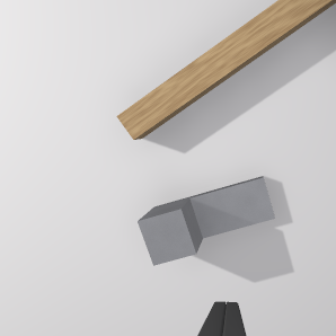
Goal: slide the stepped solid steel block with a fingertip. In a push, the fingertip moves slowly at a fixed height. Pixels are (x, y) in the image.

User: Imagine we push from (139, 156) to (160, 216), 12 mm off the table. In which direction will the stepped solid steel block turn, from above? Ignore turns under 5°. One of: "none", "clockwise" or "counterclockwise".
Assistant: counterclockwise

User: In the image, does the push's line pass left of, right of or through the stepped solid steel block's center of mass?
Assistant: Left of it

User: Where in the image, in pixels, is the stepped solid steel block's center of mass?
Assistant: (190, 222)

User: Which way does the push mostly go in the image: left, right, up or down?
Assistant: down
